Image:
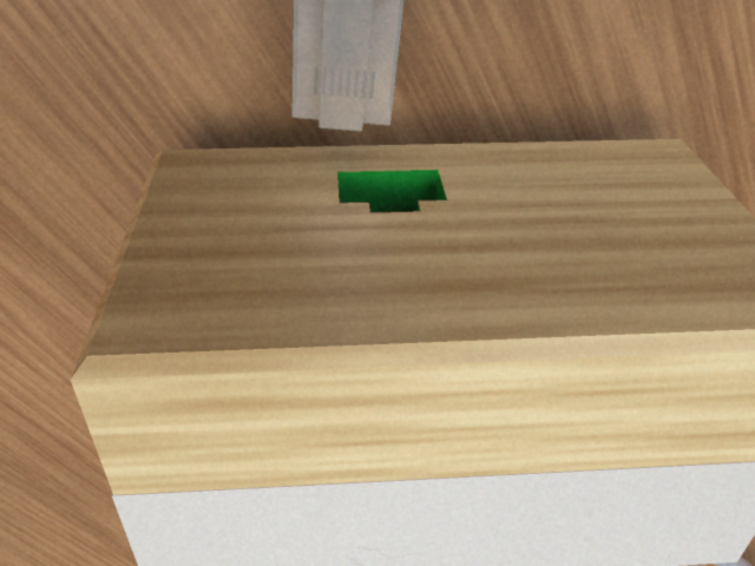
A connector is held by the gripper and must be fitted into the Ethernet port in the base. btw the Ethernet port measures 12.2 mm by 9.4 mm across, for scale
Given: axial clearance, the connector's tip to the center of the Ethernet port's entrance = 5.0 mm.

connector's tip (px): (342, 111)
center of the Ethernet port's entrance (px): (390, 185)
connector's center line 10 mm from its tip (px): (347, 27)
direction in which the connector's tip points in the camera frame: [-0.09, 0.78, 0.61]
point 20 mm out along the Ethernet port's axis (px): (396, 6)
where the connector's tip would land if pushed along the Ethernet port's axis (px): (342, 148)
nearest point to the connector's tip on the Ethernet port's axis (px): (391, 146)
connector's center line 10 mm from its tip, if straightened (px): (340, 27)
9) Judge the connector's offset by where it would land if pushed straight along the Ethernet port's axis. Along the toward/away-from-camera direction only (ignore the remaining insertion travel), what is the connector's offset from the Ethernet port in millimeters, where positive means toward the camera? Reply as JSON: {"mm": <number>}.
{"mm": -9.3}
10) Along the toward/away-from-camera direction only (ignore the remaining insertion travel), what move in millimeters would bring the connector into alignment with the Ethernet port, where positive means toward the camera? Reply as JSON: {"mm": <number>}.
{"mm": 9.3}
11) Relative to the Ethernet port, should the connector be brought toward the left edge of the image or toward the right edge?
It should be brought toward the right edge.
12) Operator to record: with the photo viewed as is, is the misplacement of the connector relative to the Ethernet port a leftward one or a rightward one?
Leftward
